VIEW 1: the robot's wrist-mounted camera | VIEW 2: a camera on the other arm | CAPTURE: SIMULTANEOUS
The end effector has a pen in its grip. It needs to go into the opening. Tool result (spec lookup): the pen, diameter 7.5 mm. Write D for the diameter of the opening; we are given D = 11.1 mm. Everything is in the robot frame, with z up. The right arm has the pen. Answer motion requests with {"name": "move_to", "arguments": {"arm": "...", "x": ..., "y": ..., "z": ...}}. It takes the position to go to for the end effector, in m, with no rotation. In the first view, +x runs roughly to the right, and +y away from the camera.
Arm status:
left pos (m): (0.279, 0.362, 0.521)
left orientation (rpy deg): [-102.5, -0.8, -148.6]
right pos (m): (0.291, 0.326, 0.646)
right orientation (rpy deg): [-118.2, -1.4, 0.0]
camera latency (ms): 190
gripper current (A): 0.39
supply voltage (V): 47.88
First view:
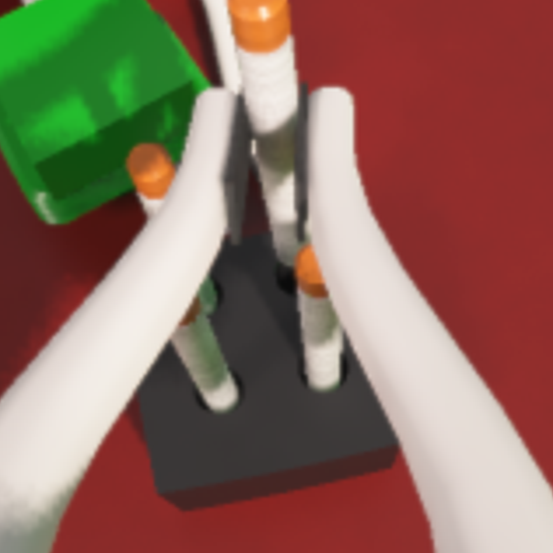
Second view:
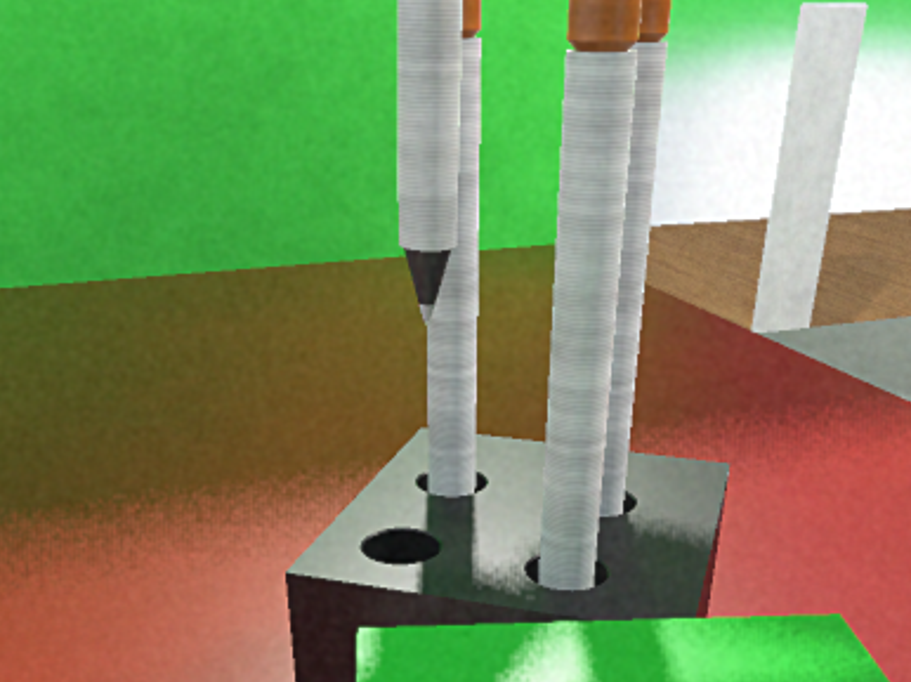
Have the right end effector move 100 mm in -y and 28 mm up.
{"name": "move_to", "arguments": {"arm": "right", "x": 0.291, "y": 0.226, "z": 0.674}}

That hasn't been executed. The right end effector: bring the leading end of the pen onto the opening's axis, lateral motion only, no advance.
{"name": "move_to", "arguments": {"arm": "right", "x": 0.290, "y": 0.335, "z": 0.646}}
